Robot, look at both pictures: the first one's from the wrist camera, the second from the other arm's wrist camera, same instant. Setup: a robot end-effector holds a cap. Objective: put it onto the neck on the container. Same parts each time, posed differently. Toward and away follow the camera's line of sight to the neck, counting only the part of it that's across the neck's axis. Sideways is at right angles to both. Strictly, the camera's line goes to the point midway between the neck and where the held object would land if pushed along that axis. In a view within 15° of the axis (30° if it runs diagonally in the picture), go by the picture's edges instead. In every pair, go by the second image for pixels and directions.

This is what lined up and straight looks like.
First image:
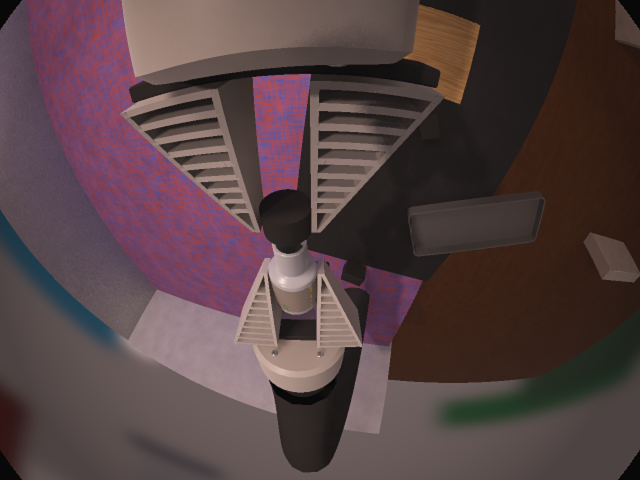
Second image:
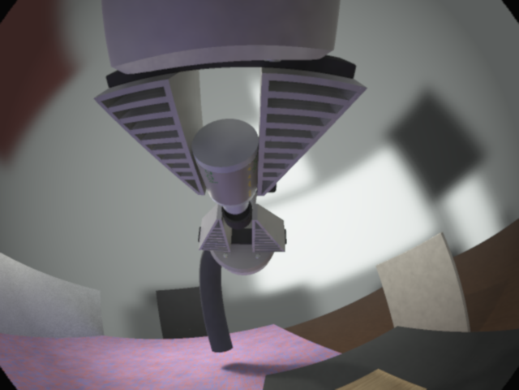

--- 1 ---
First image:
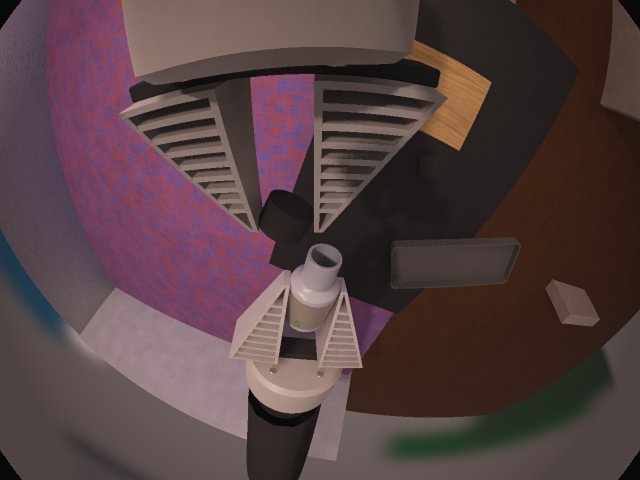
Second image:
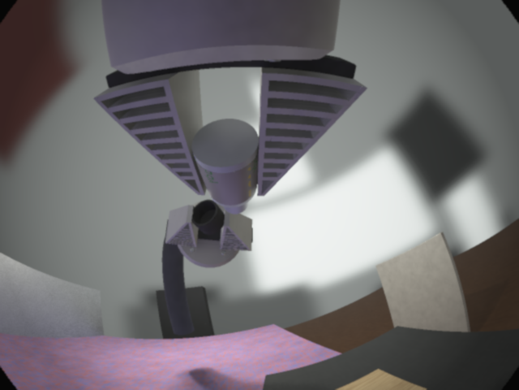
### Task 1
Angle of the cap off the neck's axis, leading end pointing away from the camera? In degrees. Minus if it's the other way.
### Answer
15
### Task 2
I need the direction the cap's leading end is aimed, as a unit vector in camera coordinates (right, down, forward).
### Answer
[-0.26, -0.58, -0.77]
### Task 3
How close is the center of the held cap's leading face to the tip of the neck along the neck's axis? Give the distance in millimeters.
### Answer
10 mm

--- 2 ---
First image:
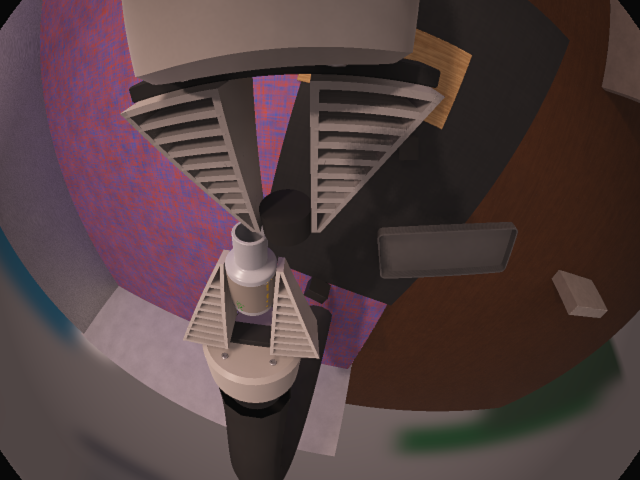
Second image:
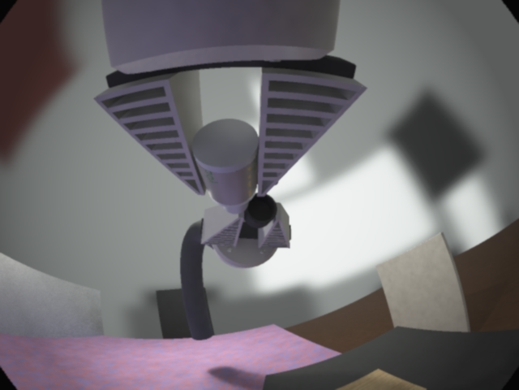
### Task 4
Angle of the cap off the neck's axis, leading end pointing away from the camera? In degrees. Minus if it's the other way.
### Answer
-6
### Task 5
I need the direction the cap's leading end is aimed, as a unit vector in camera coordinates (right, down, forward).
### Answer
[0.20, -0.38, -0.90]
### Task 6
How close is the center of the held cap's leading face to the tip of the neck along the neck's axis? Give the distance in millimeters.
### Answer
3 mm
